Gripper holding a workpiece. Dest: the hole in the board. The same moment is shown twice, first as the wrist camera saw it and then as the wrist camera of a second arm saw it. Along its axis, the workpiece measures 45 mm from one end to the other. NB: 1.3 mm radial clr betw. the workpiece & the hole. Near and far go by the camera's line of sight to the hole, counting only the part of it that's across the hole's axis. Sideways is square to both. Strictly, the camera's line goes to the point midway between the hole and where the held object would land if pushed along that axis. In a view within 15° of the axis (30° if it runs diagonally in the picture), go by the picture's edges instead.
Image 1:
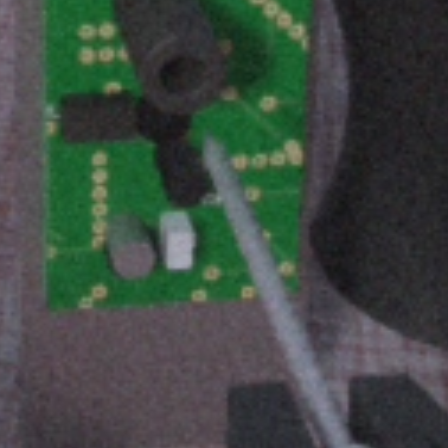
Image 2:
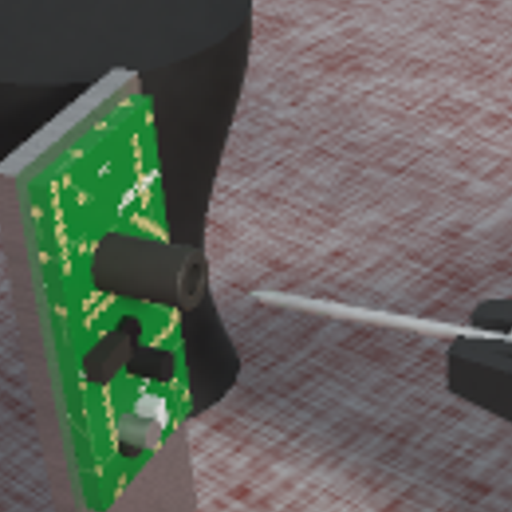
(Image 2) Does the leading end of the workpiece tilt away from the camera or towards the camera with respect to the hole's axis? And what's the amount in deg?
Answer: 0 degrees

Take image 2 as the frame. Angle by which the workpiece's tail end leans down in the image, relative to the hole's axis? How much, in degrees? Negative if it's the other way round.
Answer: 0
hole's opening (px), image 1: (183, 76)
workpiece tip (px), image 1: (206, 132)
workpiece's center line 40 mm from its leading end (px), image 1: (333, 434)
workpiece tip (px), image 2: (249, 293)
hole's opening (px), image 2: (195, 279)
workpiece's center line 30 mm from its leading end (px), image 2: (426, 327)
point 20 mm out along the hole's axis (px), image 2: (308, 302)
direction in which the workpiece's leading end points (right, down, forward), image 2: [-0.95, -0.10, 0.29]
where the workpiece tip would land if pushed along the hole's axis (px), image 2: (195, 282)
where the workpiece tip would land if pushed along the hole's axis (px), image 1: (184, 81)
